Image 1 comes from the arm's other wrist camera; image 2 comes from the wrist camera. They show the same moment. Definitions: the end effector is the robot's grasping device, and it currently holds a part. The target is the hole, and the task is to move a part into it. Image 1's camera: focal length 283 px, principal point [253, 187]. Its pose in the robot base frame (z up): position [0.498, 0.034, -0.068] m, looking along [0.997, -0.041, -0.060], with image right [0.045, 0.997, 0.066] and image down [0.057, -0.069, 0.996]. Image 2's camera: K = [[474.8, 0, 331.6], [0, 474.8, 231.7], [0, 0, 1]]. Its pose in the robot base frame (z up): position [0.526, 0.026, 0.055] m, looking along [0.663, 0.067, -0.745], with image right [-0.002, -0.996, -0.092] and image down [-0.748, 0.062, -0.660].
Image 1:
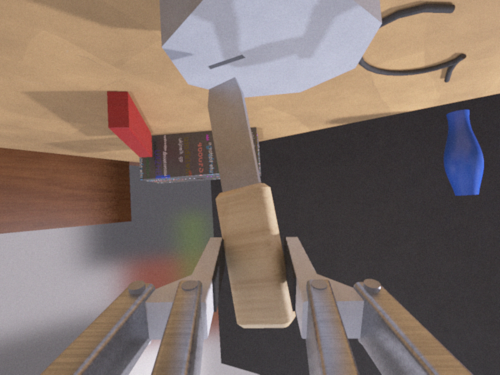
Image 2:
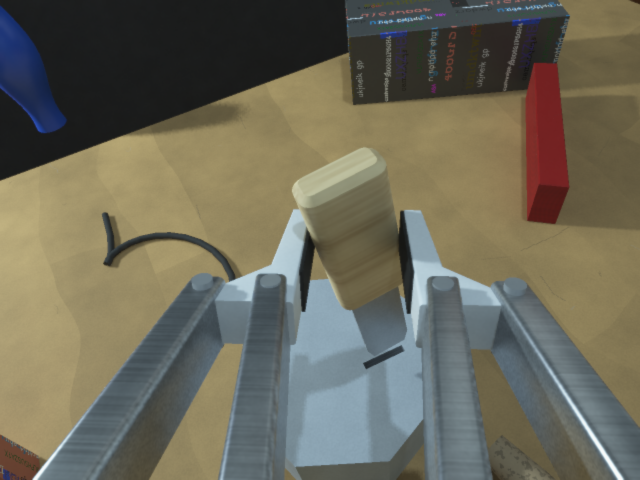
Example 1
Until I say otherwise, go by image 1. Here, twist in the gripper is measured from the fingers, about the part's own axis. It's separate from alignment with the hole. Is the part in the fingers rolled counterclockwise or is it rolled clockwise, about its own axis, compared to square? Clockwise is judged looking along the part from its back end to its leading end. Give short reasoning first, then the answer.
Across its leading end, its midline runs from [209, 89] to [235, 77]
Square in the fingers, that would run from [206, 86] to [237, 80]
So it's rolled about 28° counterclockwise
So: Counterclockwise
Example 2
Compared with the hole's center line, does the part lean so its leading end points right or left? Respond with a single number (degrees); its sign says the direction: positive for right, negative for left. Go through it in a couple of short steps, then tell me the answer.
Leading end at [222, 83]
50 mm back along its center line: [242, 193]
If it were straight, that would be at [229, 196]
The difference has a component of 13.5 px right
At about 2.34 px/mm, that's 13.5 / 2.34 = 5.8 mm
Its back end leans asin(5.8 / 50) = 7° that way, so its leading end points left
So: -7
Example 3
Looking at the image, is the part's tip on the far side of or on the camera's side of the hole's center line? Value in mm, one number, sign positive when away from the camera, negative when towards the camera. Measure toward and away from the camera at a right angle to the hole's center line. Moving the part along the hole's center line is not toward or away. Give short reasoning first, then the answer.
Image 1: leading end at [222, 83], hole at [225, 62]
Image 2: leading end at [388, 346], hole at [384, 356]
Let g be the gap along the axis, d the offset away from image 1's camera, and s the offset to the right in image 1
s ≈ -2.1 mm
In image 1 it looks 8.7 mm out along the axis: 0.89 g + 0.46 d = 8.7
In image 2 it looks 4.0 mm out along the axis: 0.45 g + 0.89 d + 0.06 s = 4.0
Solving: g = 10.0 mm, d = -0.4 mm
So: -0.4
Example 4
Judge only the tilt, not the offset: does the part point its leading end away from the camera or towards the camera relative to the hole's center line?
Away
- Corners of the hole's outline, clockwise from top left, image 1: [206, 66], [242, 54], [245, 57], [210, 69]
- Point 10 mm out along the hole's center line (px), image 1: [226, 84]
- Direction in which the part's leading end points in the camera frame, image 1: [-0.19, -0.97, 0.13]
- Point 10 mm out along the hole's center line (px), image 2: [383, 345]
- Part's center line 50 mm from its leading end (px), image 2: [370, 284]
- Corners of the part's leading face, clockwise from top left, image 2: [373, 354], [403, 337], [404, 339], [374, 356]
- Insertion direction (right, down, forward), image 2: [0.09, 0.66, 0.75]
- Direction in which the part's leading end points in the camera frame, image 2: [0.21, 0.60, 0.77]
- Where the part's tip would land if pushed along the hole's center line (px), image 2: [388, 358]
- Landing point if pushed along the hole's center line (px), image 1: [220, 61]
